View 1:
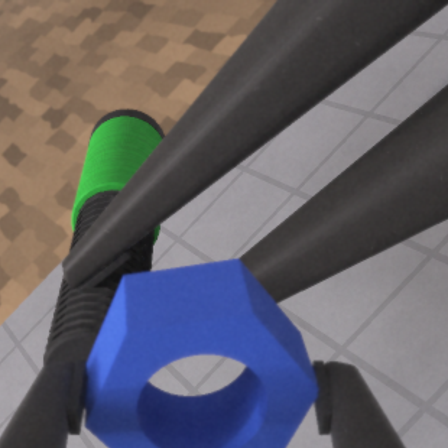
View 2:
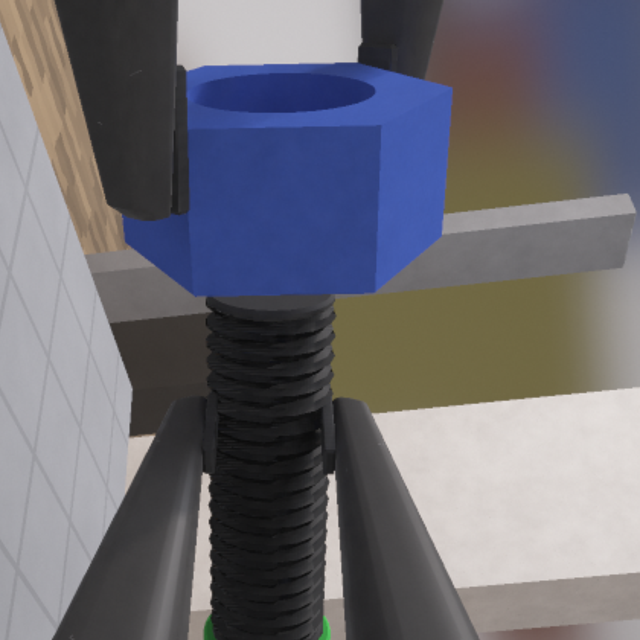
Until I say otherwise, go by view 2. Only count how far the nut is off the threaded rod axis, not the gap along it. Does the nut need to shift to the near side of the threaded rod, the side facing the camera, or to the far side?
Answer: far
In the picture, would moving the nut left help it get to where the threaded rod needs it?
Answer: Yes
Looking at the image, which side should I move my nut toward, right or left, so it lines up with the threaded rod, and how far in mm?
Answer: Left, 2 mm
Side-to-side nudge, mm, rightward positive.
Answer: -2 mm
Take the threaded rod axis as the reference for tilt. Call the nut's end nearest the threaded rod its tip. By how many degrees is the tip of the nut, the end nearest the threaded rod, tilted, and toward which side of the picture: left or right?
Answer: 2° to the right
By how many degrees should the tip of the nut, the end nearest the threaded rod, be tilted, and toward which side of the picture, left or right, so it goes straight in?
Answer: 2° to the left
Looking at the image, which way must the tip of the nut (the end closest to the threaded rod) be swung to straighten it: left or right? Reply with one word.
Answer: left
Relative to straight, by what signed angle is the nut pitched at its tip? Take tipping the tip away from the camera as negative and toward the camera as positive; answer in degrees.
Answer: -5°
